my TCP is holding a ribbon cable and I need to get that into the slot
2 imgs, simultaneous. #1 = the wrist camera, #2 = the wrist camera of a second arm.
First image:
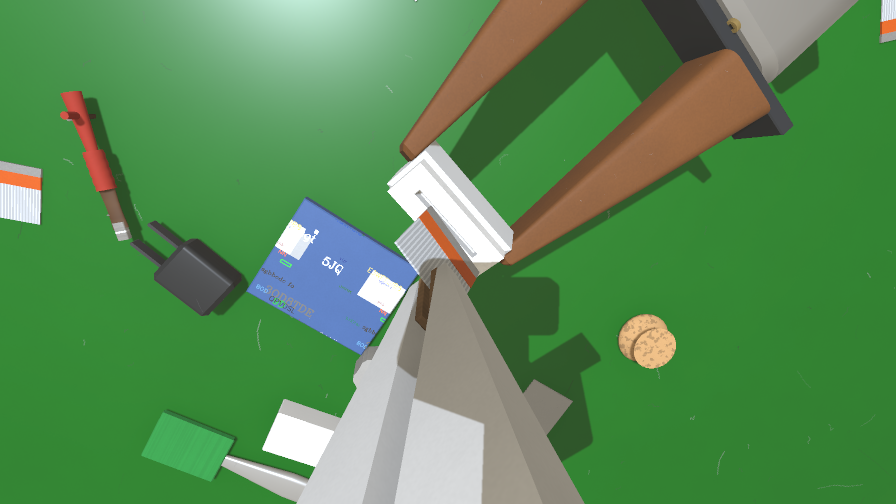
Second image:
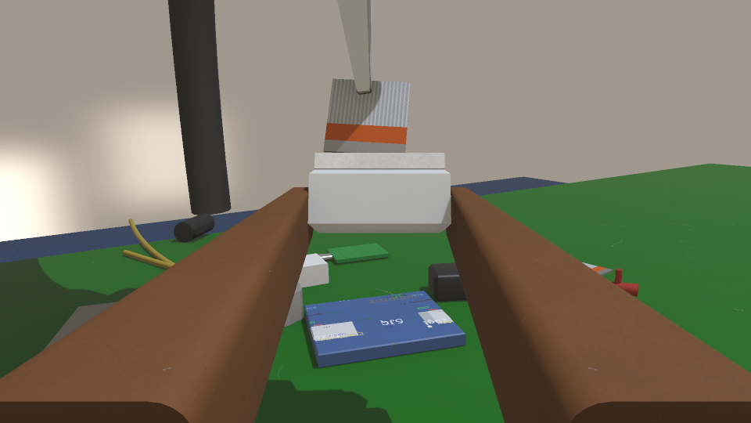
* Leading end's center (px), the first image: [454, 240]
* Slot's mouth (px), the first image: [446, 225]
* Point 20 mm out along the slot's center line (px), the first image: [434, 252]
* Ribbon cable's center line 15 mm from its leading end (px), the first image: [438, 261]
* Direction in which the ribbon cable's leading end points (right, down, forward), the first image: [0.32, -0.44, 0.84]
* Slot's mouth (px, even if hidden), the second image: [379, 157]
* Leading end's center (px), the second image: [363, 153]
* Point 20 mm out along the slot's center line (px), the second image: [379, 98]
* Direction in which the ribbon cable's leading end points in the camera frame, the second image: [-0.09, 0.96, -0.27]
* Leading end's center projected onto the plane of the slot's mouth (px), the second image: [363, 158]
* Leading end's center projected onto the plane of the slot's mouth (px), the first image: [455, 238]

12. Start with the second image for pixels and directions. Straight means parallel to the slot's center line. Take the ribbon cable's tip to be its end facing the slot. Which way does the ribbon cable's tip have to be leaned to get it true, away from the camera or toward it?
Away

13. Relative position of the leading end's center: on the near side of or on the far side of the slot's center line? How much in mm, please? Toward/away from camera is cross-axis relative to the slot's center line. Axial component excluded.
Far side, 1 mm

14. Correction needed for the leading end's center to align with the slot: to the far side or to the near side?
Near side

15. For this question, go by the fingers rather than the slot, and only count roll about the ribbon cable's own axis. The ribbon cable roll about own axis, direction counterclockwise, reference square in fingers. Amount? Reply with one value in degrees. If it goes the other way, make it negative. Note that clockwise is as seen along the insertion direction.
-1

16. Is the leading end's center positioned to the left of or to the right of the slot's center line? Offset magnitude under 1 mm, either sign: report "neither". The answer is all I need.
Left

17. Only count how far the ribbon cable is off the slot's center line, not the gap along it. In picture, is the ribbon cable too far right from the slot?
No

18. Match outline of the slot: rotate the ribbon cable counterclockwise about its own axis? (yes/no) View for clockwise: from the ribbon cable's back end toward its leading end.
Yes

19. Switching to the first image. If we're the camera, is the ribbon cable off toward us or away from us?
away from us

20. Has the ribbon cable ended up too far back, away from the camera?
Yes
